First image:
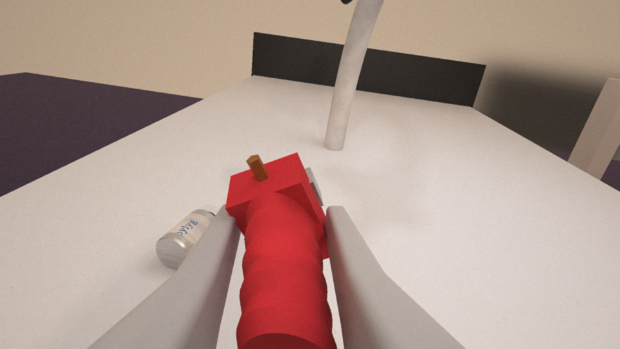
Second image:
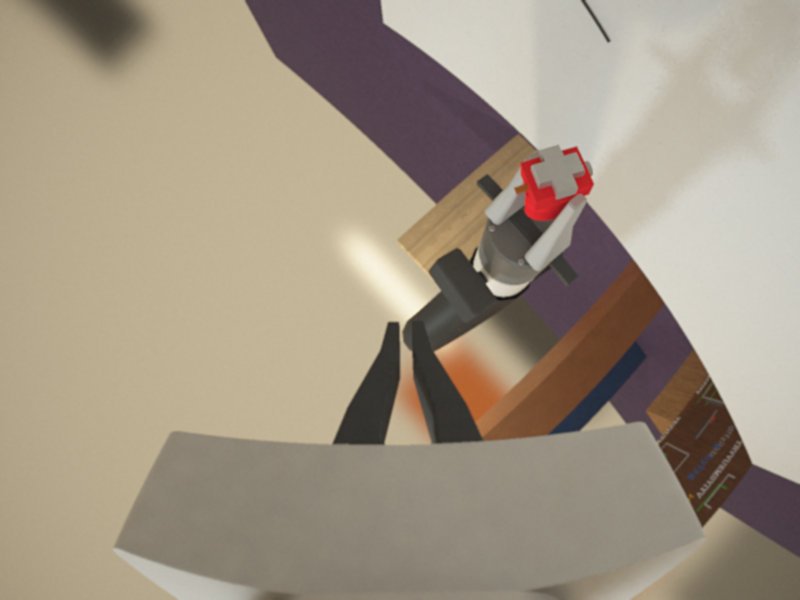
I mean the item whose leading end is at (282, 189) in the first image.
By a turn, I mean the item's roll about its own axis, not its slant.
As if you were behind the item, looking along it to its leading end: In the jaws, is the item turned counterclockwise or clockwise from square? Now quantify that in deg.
counterclockwise, 23 degrees

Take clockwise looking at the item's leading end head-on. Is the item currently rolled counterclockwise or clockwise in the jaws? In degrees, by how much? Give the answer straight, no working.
clockwise, 23 degrees

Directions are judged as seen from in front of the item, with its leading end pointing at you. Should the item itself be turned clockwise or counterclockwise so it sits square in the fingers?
counterclockwise

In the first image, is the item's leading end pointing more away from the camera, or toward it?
away

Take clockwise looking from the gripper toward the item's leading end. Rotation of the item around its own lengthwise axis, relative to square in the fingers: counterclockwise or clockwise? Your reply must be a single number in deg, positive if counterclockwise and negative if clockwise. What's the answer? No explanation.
23
